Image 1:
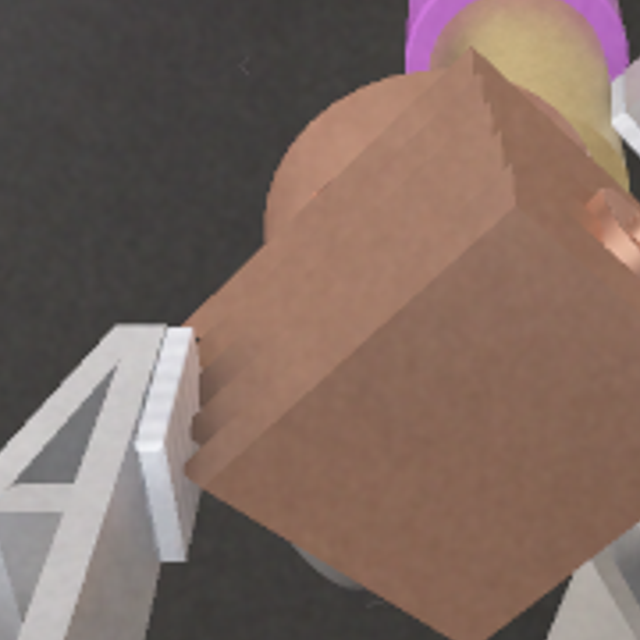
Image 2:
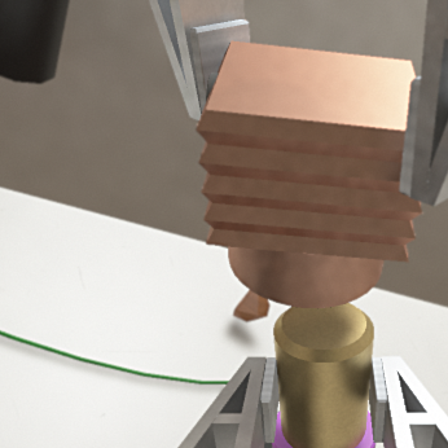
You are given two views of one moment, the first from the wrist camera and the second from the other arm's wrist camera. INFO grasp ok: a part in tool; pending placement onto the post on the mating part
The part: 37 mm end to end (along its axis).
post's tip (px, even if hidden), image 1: (527, 212)
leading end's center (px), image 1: (435, 226)
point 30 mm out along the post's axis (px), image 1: (539, 375)
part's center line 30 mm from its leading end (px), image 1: (478, 405)
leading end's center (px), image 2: (306, 257)
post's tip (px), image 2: (323, 322)
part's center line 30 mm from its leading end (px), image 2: (317, 122)
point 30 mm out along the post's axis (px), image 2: (323, 193)
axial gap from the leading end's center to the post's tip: 10.4 mm
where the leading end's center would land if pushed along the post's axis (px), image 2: (307, 296)
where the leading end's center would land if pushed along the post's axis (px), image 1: (437, 176)
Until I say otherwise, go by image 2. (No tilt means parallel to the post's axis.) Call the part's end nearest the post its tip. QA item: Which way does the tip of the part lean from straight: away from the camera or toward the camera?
The tip leans 6° away from the camera.
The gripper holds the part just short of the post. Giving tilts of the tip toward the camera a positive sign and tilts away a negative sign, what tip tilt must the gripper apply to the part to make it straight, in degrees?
+6°
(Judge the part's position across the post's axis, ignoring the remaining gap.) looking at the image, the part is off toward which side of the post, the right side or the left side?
the left side
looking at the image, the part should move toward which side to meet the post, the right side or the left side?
the right side
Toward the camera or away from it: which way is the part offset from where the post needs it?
Away
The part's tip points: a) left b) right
a
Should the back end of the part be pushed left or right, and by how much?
Left, 6°
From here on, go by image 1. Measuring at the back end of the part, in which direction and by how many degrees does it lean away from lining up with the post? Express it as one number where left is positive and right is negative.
-8°
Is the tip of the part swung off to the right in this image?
No.
